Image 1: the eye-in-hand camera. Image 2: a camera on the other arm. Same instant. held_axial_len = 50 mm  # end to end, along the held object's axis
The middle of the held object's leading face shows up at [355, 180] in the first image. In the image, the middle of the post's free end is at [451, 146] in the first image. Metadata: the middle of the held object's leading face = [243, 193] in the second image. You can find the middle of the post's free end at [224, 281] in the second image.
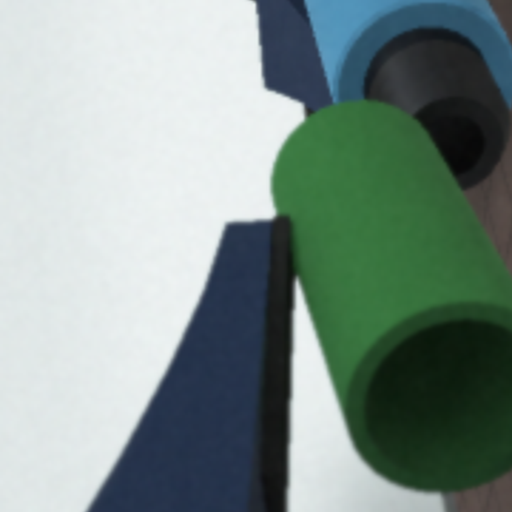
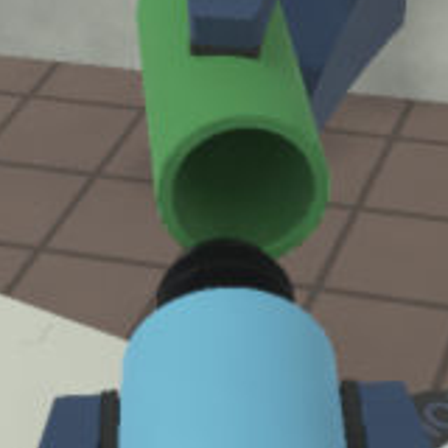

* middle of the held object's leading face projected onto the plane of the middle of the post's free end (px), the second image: [244, 197]
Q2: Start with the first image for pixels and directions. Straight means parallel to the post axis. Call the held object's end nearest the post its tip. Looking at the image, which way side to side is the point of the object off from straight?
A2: Left
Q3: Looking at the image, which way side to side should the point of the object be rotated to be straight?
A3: Right
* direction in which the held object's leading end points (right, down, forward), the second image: [0.12, 0.63, -0.77]
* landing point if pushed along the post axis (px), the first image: [354, 176]
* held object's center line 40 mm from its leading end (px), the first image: [430, 346]
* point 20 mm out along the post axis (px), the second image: [220, 190]
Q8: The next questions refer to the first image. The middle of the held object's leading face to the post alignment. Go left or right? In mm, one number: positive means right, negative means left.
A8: 12
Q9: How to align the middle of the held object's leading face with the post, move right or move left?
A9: right
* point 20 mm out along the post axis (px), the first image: [484, 228]
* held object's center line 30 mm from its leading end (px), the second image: [221, 78]
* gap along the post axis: 1 mm
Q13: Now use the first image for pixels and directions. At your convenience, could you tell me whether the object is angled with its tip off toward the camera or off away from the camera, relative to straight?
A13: Away
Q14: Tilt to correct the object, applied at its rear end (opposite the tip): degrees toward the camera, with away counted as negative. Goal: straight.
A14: -3°
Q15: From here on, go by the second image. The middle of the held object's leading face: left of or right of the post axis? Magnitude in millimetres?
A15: right, 3 mm
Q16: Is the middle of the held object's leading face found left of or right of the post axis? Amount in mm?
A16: right, 3 mm
